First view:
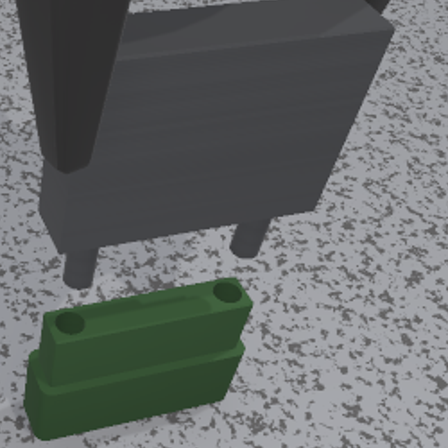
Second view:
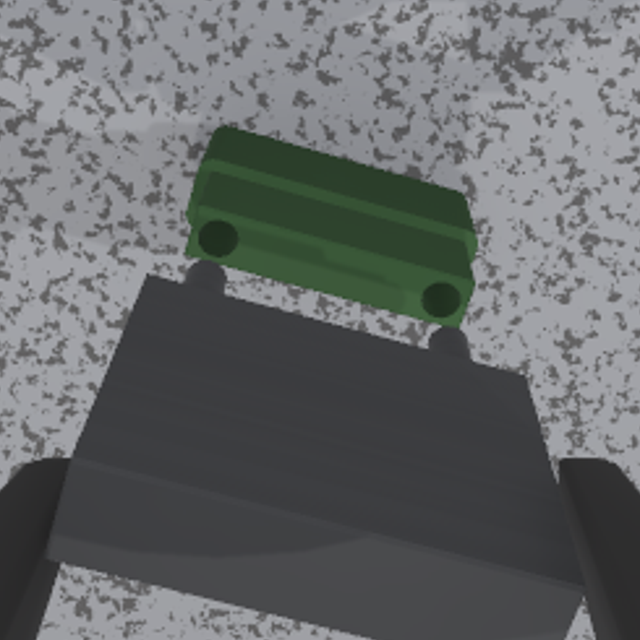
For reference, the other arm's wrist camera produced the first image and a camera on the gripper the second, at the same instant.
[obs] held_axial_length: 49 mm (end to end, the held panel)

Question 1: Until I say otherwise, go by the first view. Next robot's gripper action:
It's lined up and straight, so guide it straight in.

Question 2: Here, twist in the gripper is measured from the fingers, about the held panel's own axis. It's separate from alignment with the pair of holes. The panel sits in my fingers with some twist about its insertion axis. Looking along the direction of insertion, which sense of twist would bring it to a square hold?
Counterclockwise

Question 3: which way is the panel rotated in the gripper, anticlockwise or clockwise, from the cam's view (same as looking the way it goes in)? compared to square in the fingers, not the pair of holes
clockwise
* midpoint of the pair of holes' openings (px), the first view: [150, 307]
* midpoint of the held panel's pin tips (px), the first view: [162, 265]
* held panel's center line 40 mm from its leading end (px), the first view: [214, 80]
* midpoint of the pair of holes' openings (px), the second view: [330, 269]
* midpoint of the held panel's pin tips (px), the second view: [328, 309]
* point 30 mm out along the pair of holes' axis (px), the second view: [325, 381]
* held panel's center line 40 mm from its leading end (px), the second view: [319, 506]
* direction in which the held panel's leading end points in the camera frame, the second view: [0.00, -0.26, 0.97]
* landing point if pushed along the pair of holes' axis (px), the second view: [330, 270]
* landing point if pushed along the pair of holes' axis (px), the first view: [150, 307]

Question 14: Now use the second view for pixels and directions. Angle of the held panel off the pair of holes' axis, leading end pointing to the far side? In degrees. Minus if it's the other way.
0
